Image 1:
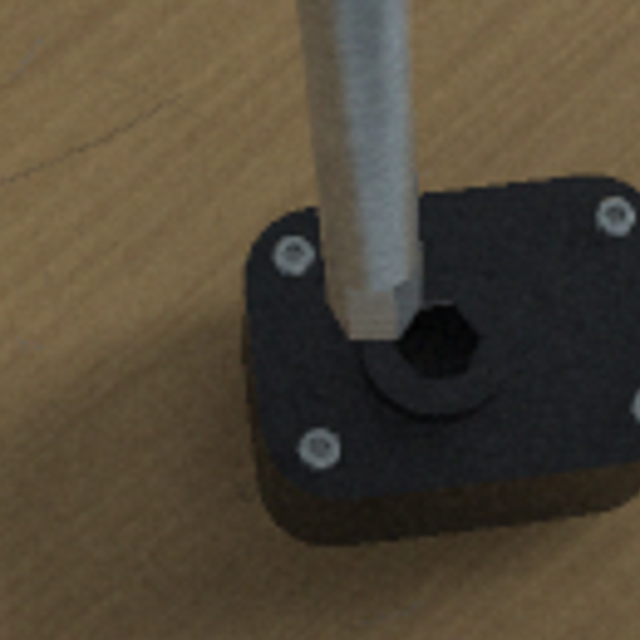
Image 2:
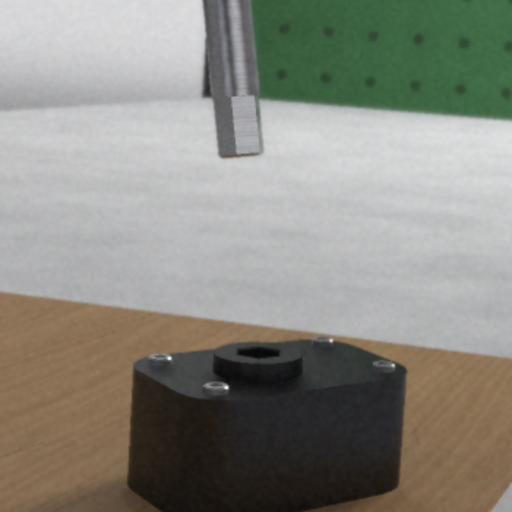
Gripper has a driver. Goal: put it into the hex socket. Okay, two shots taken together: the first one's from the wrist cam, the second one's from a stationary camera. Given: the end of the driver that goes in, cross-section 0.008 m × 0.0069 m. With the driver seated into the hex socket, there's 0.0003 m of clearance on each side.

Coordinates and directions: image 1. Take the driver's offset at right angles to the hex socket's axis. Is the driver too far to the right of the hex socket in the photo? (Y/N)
N

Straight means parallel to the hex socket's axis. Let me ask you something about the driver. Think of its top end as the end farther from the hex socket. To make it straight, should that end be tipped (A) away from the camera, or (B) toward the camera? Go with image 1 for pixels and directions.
B

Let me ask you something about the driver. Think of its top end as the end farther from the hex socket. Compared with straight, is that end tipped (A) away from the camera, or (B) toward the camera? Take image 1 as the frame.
A

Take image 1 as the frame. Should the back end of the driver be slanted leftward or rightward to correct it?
It should be slanted rightward.

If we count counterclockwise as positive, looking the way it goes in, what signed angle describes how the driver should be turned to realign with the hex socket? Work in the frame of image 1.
10.2°

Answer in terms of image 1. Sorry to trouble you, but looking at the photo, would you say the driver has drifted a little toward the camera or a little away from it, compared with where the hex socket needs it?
toward

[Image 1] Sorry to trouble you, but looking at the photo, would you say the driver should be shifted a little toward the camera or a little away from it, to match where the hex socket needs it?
away

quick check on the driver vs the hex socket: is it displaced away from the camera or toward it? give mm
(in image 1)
toward the camera, 10.9 mm
